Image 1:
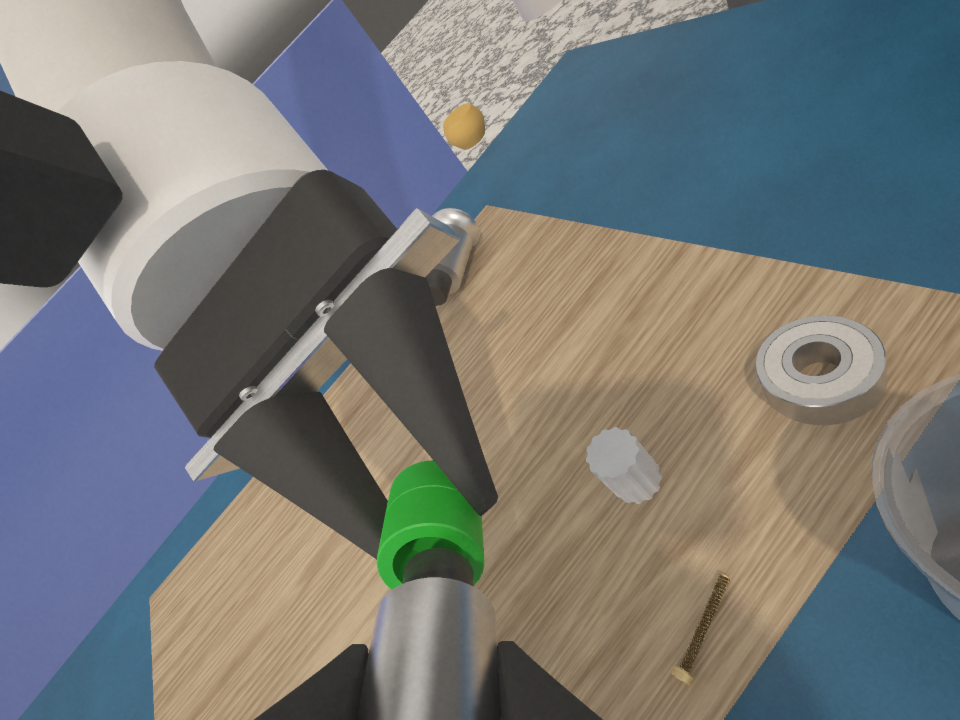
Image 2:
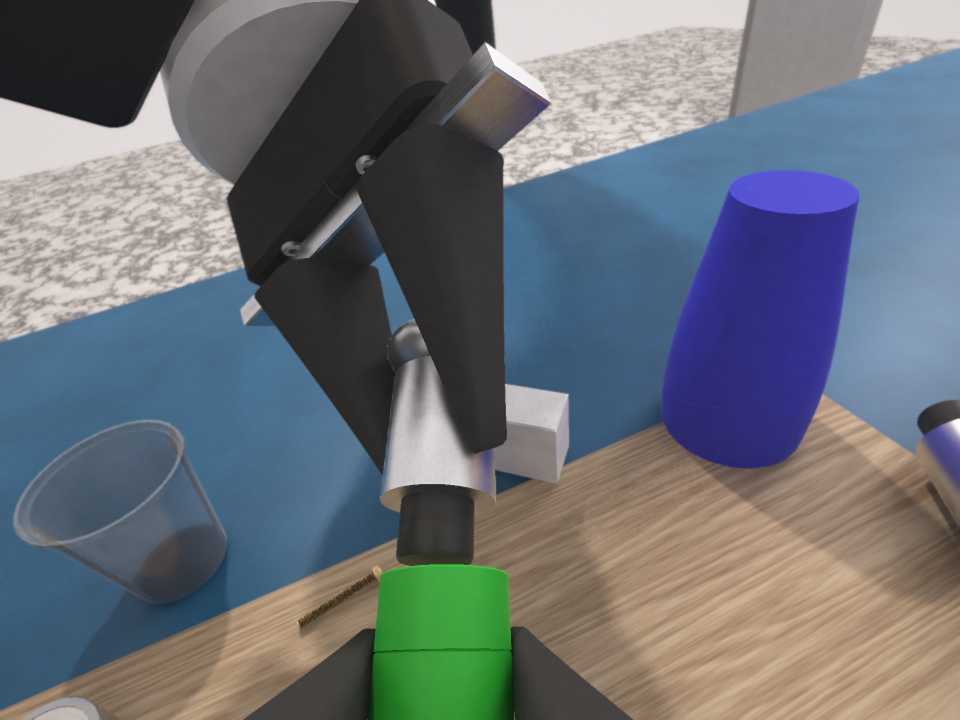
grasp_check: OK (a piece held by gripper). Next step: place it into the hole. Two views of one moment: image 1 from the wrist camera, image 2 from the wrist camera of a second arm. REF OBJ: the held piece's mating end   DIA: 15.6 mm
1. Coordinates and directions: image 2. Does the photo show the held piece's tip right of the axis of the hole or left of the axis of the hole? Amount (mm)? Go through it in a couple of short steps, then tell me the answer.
Tip at (434, 561), hole at (444, 575)
Gap along the axis ≈ 2.7 mm
Pushed straight in, it lands at (434, 576)
Its miss has a component of 10.6 px left
Scale that way ≈ 5.1 px/mm
Offset = 10.6 / 5.1 = 2.1 mm
Answer: 2.1 mm left

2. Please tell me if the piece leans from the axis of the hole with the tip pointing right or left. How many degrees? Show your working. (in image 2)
Tip at (434, 561)
30 mm back along its center line: (442, 424)
If it were straight, that would be at (439, 424)
The difference has a component of 3.4 px right
At about 4.32 px/mm, that's 3.4 / 4.32 = 0.8 mm
Its rear end leans asin(0.8 / 30) = 2° that way, so its tip points left
Answer: 2° left

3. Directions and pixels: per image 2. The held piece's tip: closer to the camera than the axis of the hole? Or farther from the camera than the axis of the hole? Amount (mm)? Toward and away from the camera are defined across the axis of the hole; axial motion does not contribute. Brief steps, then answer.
Image 2: tip at (434, 561), hole at (444, 575)
Image 1: tip at (438, 571), hole at (430, 565)
Let g be the gap along the axis, d the offset away from image 2's camera, and s the offset to the right in image 2
s ≈ -2.1 mm
In image 2 it looks 2.6 mm out along the axis: 0.99 g - 0.15 d = 2.6
In image 1 it looks 1.9 mm across the axis (right is positive): 0.8 d - 0.6 s = 1.9
Solving: g = 2.7 mm, d = 0.8 mm
Answer: 0.8 mm farther

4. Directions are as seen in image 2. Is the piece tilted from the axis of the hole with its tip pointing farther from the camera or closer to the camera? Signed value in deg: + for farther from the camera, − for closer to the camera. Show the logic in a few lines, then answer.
Tip at (434, 561)
30 mm back along its center line: (442, 424)
If it were straight, that would be at (439, 424)
The difference has a component of 0.3 px farther from the camera
At about 1.81 px/mm, that's 0.3 / 1.81 = 0.2 mm
Its rear end leans asin(0.2 / 30) = 0° that way
Answer: 0
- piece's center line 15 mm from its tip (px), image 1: (435, 633)
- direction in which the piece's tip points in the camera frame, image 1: [-0.02, -0.44, 0.90]
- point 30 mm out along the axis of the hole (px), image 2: (447, 433)
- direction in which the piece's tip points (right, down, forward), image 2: [-0.01, 0.84, -0.54]
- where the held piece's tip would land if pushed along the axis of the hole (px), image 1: (439, 562)

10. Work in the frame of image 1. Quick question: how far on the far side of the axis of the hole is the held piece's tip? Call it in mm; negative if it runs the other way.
-1.1

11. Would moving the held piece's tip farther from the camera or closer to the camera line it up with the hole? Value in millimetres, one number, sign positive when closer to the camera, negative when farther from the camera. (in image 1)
-1.1

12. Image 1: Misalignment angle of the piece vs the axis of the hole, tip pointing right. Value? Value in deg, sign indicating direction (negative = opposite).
1
